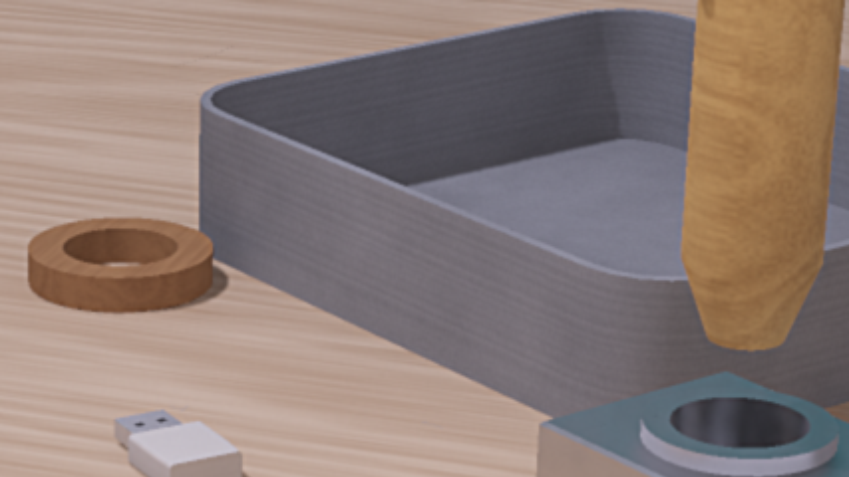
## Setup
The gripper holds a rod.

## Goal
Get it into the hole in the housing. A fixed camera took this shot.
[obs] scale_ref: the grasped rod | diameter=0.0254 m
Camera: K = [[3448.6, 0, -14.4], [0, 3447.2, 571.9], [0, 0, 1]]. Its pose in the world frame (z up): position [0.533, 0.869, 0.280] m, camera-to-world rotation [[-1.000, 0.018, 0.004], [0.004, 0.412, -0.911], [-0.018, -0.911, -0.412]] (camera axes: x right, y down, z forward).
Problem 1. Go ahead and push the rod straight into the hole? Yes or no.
Yes. It's lined up and straight, so guide it straight in.

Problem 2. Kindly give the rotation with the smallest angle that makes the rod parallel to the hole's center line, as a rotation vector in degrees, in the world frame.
[0, 0, 0]

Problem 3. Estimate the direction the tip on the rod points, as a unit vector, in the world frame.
[0.00, 0.00, -1.00]

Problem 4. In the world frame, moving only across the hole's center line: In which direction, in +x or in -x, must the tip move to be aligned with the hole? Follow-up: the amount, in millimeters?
0.1 mm -x

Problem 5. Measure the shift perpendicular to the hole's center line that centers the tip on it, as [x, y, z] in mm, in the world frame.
[-0.1, 0.0, 0.0]
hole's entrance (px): [739, 422]
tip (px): [745, 336]
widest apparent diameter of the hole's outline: 140 px
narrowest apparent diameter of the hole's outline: 50 px
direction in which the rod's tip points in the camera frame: [0.02, 0.91, 0.41]
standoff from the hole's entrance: 16.9 mm
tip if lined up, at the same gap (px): [746, 336]
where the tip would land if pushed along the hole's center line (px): [739, 422]
